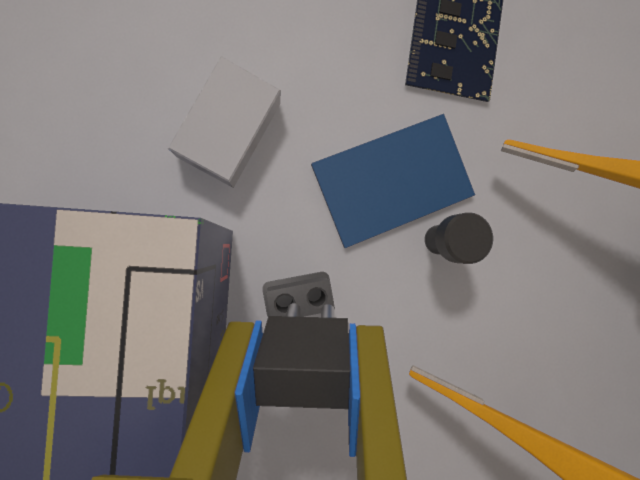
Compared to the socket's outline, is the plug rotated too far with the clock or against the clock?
with
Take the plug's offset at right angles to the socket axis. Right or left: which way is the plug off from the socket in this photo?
It's off to the right.
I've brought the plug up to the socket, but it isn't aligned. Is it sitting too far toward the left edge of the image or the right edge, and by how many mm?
The right edge, 3.2 mm
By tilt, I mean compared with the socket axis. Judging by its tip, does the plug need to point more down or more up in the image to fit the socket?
down
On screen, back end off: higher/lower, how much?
Lower, 23°
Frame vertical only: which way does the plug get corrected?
Toward the top
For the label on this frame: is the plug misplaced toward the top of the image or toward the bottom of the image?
Bottom
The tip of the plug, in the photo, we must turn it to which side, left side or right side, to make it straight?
left
